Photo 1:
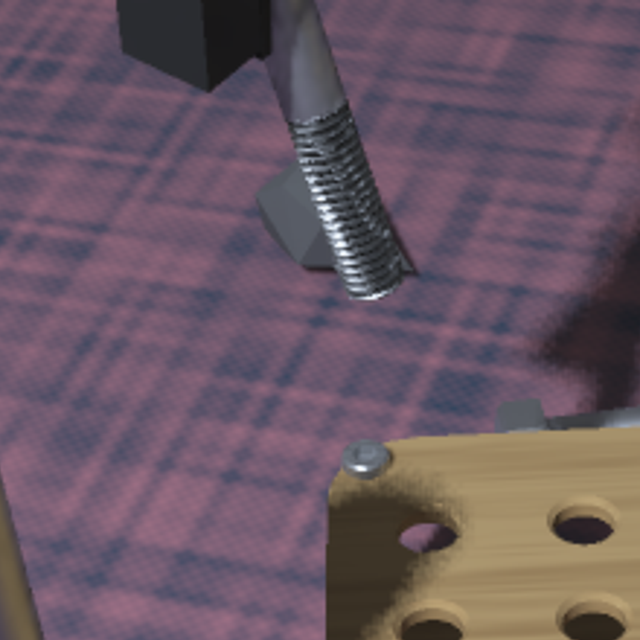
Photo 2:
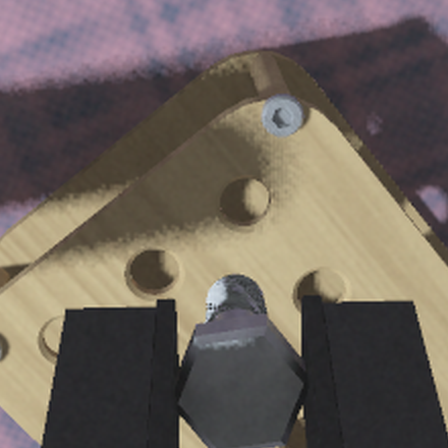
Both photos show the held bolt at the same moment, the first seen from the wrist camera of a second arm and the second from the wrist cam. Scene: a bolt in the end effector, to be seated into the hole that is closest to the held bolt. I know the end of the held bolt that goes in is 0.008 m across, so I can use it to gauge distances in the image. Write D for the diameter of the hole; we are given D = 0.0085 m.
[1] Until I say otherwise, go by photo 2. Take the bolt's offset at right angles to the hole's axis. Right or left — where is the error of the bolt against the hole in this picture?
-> Left
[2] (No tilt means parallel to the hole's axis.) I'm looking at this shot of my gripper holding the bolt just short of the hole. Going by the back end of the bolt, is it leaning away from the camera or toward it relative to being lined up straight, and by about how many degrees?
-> Toward the camera, 15°
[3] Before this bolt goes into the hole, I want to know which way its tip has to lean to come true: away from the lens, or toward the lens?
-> Toward the lens
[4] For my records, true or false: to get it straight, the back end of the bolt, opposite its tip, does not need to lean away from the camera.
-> False
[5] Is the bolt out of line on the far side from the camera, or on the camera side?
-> On the camera side, 3 mm.
